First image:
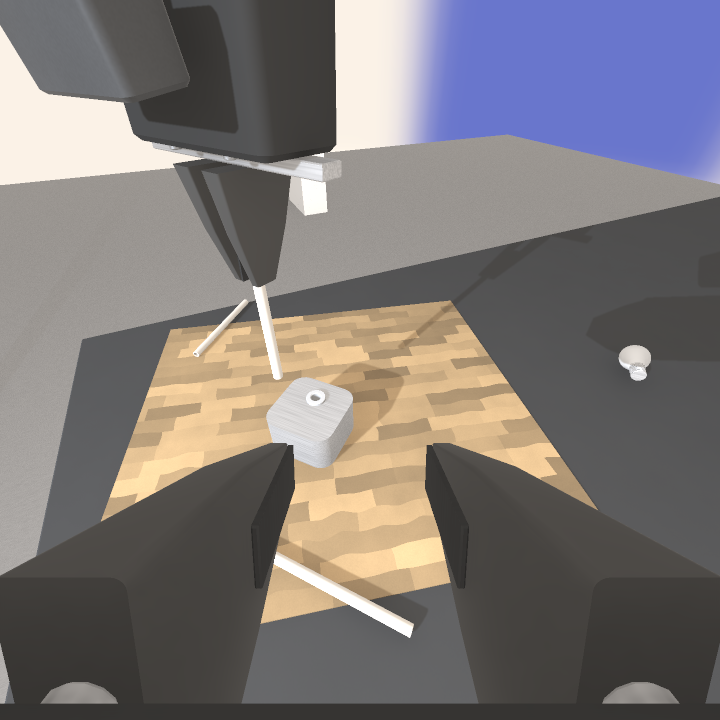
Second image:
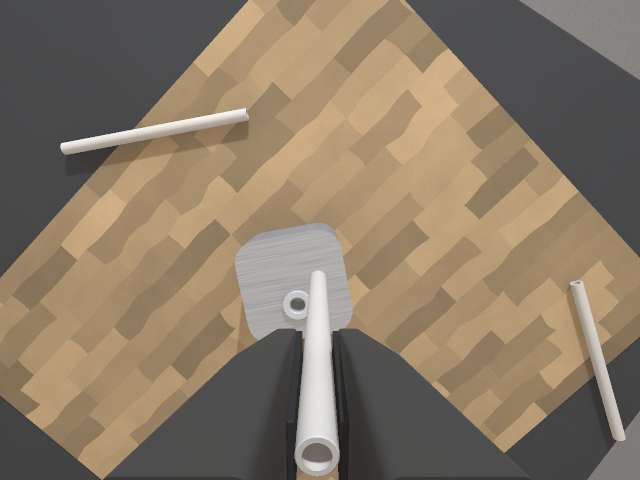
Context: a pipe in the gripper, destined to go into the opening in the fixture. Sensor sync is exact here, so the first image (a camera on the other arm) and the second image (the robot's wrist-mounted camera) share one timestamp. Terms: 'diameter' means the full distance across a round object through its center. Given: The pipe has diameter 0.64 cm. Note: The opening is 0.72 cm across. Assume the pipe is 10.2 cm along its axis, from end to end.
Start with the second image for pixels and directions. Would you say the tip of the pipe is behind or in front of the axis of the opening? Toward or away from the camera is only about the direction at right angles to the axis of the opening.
in front

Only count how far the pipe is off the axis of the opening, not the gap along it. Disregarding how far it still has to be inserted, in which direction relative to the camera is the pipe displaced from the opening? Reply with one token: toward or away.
toward

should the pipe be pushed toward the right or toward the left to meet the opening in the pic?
toward the left

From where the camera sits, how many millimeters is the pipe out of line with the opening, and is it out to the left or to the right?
7.8 mm, to the right
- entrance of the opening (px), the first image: (315, 396)
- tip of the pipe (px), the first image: (278, 376)
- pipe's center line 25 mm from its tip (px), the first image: (272, 347)
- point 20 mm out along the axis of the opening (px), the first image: (313, 377)
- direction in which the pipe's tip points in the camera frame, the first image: [0.00, 0.75, 0.66]
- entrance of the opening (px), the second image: (297, 305)
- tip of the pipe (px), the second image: (318, 278)
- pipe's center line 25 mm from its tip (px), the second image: (318, 296)
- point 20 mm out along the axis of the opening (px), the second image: (295, 320)
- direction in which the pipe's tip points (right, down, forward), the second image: [0.00, -0.14, 0.99]
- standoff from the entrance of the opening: 33.4 mm
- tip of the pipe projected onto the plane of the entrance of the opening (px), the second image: (318, 261)
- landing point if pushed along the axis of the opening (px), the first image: (285, 409)
